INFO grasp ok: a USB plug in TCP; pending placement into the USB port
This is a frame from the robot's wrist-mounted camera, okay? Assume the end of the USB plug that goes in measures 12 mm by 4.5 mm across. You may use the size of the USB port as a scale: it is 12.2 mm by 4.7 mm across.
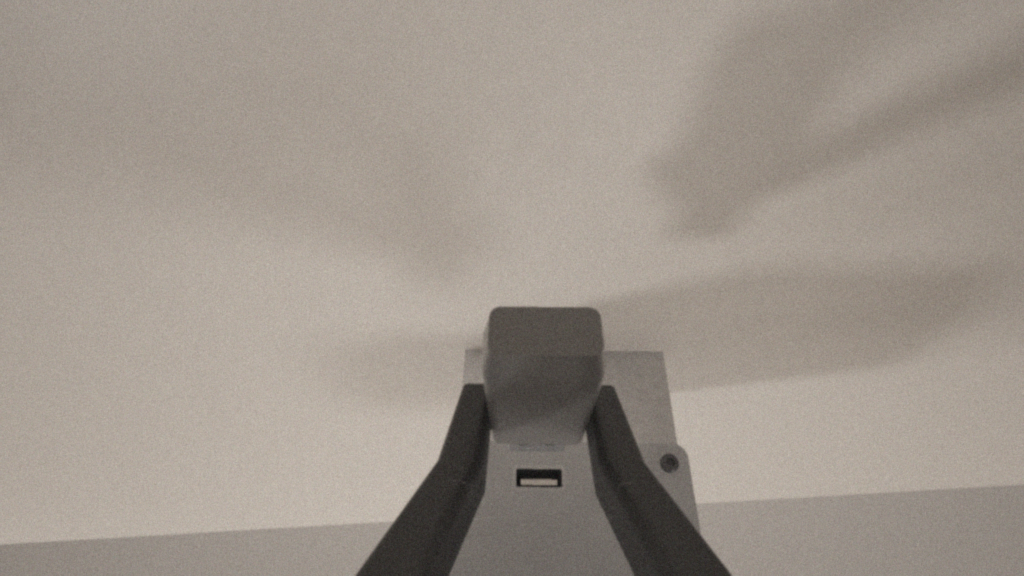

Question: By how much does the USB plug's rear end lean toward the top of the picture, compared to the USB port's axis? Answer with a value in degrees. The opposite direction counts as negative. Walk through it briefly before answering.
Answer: Leading end at (535, 441)
50 mm back along its center line: (545, 330)
If it were straight, that would be at (545, 332)
The difference has a component of 1.3 px toward the top of the picture
At about 6.57 px/mm, that's 1.3 / 6.57 = 0.2 mm
Its rear end leans asin(0.2 / 50) = 0° that way
Answer: 0
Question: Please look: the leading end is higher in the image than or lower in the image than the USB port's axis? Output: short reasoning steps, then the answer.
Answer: Leading end at (535, 441), USB port at (538, 477)
Gap along the axis ≈ 28.2 mm
Pushed straight in, it lands at (533, 472)
Its miss has a component of 5.5 px toward the top of the picture
Scale that way ≈ 3.89 px/mm
Offset = 5.5 / 3.89 = 1.4 mm
Answer: higher
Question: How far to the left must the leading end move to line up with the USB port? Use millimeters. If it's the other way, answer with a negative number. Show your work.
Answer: Leading end at (535, 441), USB port at (538, 477)
Gap along the axis ≈ 28.2 mm
Pushed straight in, it lands at (533, 472)
Its miss has a component of 5.6 px to the left
Scale that way ≈ 3.76 px/mm
Offset = 5.6 / 3.76 = 1.5 mm
Answer: -1.5
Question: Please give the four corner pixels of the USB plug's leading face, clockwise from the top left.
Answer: (508, 431), (563, 431), (563, 452), (508, 451)
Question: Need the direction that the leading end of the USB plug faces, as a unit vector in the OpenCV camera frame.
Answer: [0.01, 0.54, 0.84]
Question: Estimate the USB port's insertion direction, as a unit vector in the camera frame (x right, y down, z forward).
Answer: [0.01, 0.53, 0.85]
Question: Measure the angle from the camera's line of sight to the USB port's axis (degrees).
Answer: 13 degrees
